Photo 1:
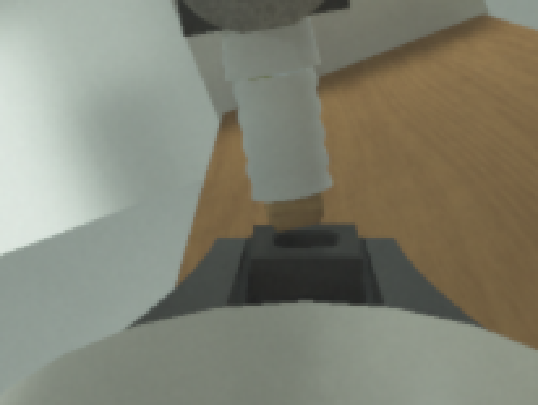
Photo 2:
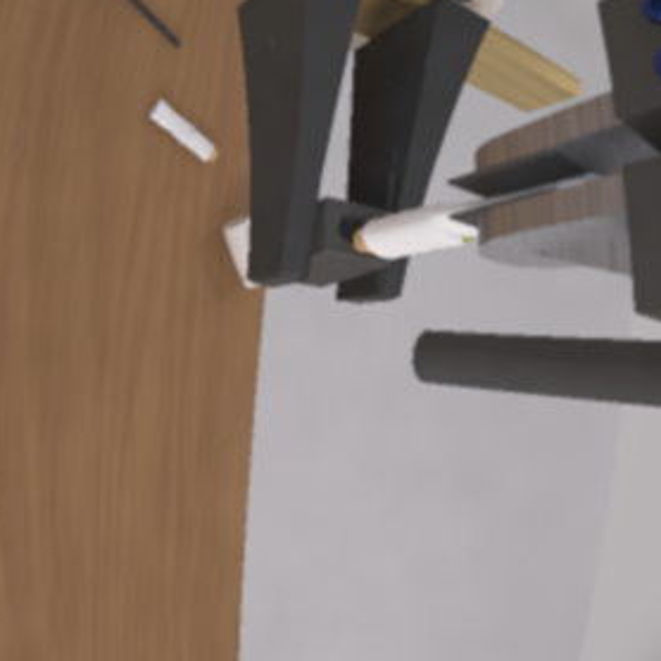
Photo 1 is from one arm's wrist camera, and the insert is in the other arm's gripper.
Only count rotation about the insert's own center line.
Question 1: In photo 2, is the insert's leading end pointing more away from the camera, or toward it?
away

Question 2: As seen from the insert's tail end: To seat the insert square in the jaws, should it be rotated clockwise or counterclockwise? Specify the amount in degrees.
clockwise, 4°

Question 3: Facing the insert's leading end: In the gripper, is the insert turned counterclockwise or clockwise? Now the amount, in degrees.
clockwise, 4°

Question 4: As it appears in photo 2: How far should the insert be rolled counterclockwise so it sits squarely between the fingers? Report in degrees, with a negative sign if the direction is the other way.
-4
